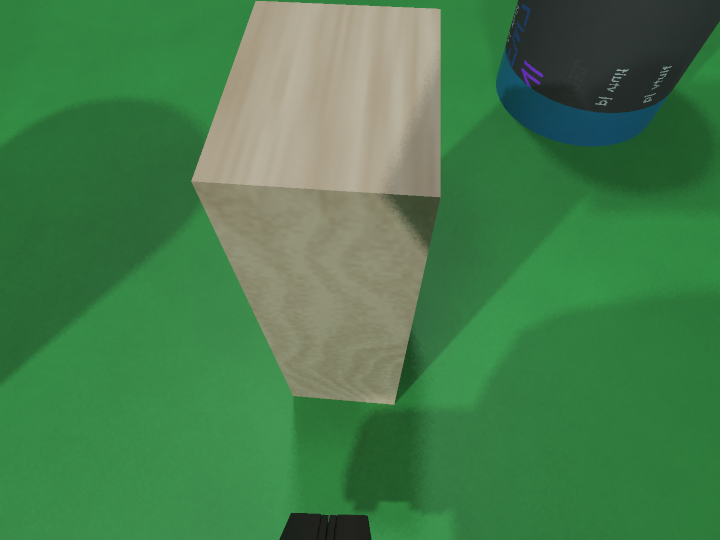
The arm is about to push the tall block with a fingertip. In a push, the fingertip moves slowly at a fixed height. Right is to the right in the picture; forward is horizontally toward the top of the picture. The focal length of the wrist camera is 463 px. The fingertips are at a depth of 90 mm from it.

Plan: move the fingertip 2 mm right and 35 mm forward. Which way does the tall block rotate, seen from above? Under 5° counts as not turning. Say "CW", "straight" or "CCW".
straight
